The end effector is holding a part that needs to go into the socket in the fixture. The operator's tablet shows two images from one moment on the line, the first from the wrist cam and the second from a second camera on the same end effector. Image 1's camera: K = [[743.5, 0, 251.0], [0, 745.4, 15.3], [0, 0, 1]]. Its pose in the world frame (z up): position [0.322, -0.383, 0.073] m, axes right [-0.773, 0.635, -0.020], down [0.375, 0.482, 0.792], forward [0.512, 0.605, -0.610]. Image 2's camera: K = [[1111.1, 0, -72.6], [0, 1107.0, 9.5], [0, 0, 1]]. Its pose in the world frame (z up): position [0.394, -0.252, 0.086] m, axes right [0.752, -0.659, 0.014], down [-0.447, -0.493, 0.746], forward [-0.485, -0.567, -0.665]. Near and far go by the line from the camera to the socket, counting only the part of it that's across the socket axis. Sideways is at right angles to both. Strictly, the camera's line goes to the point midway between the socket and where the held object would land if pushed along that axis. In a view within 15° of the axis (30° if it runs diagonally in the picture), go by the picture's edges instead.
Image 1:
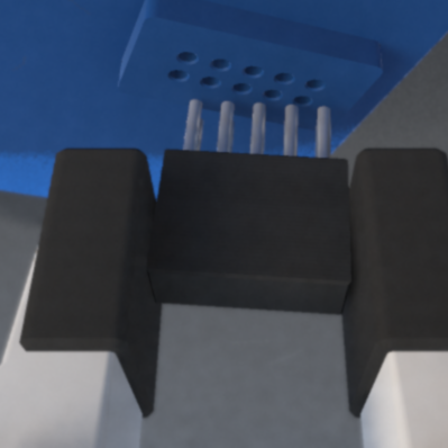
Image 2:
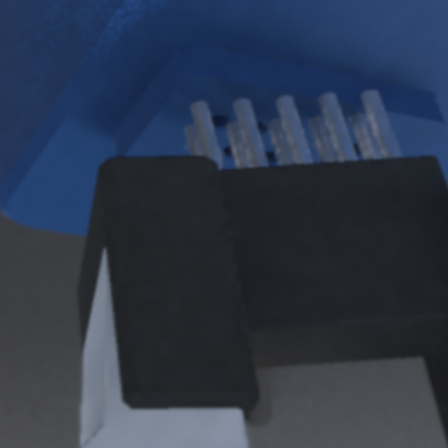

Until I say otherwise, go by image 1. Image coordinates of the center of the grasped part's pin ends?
[259, 115]

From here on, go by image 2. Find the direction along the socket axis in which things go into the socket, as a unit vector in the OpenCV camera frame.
[-0.01, -0.75, 0.67]

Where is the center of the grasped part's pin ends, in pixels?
[279, 111]

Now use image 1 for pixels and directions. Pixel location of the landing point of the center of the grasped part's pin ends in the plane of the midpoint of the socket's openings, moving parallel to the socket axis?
[259, 110]

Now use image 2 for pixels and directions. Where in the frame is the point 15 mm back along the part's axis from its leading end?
[330, 280]

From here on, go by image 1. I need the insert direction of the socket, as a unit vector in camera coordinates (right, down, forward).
[0.02, -0.79, 0.61]

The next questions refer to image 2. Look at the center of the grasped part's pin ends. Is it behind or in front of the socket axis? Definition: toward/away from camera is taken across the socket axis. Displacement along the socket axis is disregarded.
In front

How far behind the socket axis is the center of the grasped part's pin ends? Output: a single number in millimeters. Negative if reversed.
-6.2

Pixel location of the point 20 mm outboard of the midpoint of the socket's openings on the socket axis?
[338, 366]

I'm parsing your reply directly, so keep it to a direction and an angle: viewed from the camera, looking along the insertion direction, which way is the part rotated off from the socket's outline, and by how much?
counterclockwise 19.5°

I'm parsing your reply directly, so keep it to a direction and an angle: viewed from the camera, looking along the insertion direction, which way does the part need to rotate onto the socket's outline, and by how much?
clockwise 19.5°

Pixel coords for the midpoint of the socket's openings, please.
[279, 147]

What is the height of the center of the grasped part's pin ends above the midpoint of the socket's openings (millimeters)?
0.6 mm

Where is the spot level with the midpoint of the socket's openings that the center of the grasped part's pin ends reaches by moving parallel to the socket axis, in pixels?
[277, 106]

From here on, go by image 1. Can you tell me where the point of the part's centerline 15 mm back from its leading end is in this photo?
[251, 244]

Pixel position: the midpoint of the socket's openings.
[247, 80]

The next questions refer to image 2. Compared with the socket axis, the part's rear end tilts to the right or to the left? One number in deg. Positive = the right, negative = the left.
1.1

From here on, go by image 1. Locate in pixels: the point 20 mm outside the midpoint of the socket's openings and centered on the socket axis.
[241, 271]

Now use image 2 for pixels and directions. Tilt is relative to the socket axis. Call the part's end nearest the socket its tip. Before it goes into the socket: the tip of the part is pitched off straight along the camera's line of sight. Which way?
Toward the lens

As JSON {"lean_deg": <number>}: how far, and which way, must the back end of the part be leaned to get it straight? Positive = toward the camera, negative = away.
{"lean_deg": 4.2}
